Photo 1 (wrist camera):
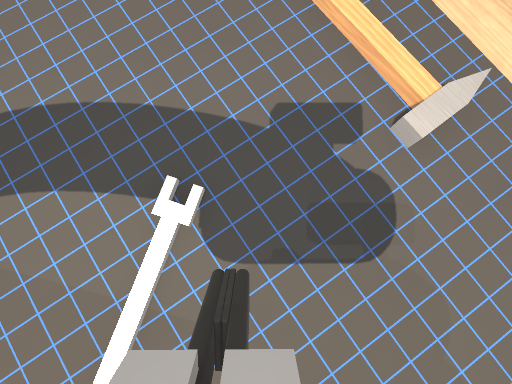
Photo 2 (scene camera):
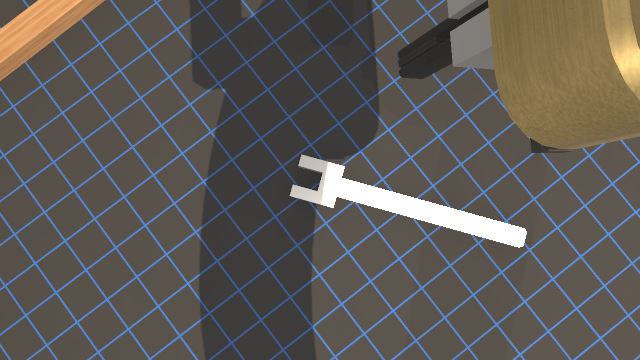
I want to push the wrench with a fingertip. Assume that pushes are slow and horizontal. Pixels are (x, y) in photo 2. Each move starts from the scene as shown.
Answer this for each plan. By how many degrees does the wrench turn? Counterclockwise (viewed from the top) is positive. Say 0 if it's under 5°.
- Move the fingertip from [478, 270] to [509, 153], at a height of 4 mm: 36
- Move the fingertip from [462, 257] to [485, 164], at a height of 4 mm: 33
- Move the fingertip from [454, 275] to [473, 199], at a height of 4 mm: 19
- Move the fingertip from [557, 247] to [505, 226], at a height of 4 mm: 0
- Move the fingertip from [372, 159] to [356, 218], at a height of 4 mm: 21
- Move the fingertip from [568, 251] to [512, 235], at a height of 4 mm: 0
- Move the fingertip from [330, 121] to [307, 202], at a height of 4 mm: 21
